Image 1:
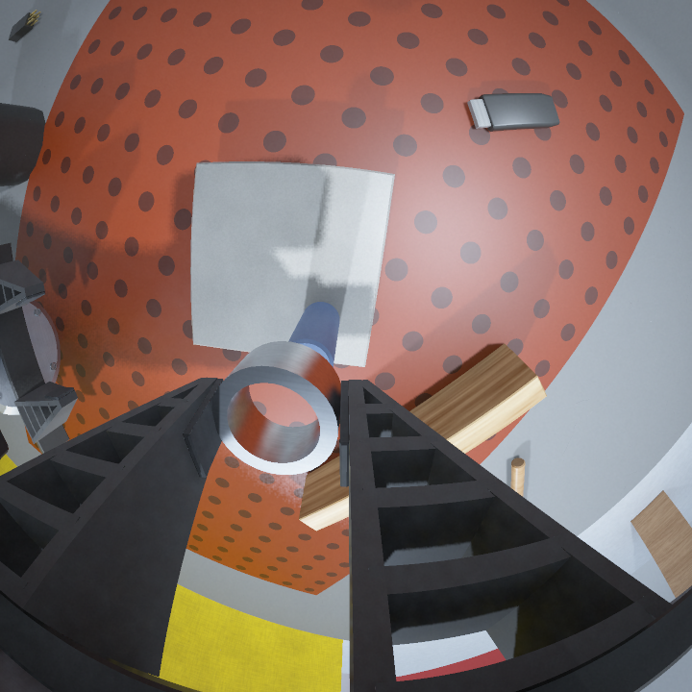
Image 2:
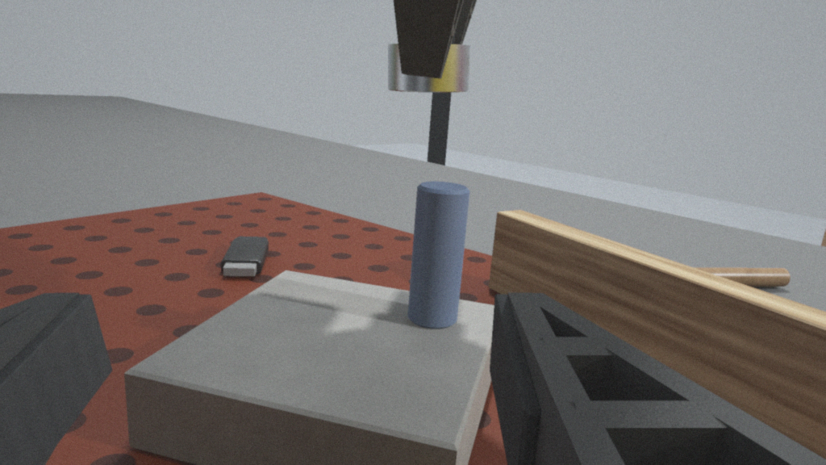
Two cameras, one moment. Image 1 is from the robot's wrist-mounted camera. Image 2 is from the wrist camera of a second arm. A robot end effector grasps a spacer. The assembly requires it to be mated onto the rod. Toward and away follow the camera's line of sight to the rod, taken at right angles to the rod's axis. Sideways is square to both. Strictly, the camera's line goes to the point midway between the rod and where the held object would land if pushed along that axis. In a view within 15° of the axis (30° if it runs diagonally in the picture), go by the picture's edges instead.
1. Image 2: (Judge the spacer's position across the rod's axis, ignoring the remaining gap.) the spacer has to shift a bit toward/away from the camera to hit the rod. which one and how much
toward, 0.9 mm
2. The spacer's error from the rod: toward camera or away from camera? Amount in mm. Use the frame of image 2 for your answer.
Away from camera, 0.9 mm.
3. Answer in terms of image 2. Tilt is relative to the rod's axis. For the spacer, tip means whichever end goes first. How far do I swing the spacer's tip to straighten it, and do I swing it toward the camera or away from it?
2°, toward the camera
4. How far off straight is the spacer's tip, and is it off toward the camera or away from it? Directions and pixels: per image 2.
2°, away from the camera
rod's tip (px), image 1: [306, 365]
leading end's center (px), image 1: [287, 393]
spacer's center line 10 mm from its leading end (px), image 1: [275, 418]
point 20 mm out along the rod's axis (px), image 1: [295, 401]
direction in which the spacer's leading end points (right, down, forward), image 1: [0.06, -0.34, 0.94]
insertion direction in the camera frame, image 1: [0.03, -0.39, 0.92]
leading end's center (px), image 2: [428, 90]
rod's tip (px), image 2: [443, 185]
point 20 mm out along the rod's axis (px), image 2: [449, 119]
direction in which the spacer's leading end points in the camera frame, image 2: [-0.02, 0.96, 0.29]
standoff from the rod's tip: 27.7 mm
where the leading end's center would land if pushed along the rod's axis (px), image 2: [421, 183]
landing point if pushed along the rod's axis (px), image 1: [306, 343]
